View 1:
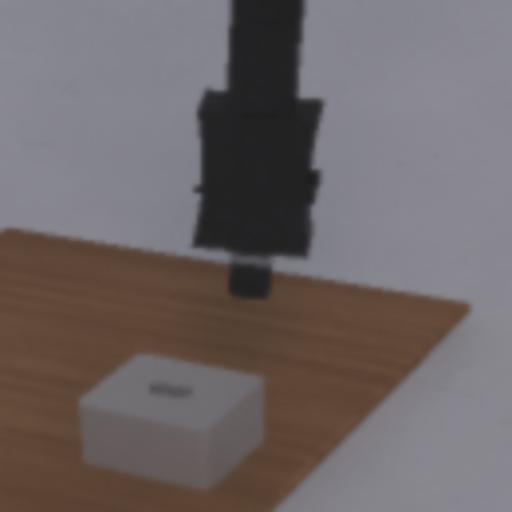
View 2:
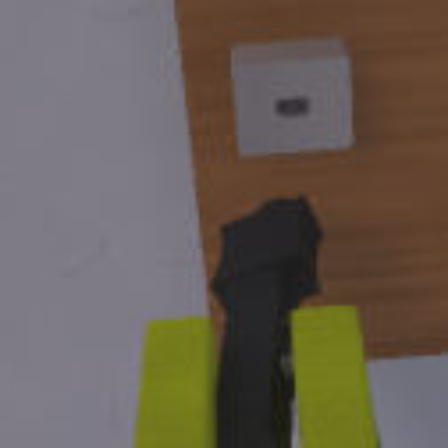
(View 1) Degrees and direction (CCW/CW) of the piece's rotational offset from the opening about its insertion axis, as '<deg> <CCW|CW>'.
21.1 CCW
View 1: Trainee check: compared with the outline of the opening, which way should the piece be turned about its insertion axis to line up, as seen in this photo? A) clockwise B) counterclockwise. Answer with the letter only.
A
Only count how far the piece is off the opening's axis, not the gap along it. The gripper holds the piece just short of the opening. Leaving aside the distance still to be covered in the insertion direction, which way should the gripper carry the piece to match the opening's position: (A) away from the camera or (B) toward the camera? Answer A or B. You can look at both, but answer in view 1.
B
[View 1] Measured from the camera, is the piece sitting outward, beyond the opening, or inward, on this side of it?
Outward
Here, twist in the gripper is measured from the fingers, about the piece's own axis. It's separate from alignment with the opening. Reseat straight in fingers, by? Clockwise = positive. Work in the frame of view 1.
+20.9°
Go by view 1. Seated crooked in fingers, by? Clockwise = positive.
-20.9°
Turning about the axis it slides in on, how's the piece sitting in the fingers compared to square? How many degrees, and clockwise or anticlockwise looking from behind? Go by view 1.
20.9 degrees anticlockwise
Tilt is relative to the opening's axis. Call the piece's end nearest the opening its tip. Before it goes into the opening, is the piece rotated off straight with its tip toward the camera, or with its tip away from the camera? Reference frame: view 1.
It's rotated with its tip away from the camera.
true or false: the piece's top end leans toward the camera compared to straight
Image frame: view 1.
true
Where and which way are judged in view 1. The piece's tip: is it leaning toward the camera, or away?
away
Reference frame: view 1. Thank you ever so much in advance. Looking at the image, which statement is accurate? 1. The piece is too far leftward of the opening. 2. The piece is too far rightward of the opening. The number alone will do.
2
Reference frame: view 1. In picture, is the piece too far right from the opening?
Yes
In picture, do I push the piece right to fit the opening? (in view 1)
No
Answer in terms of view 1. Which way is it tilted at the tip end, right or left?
left
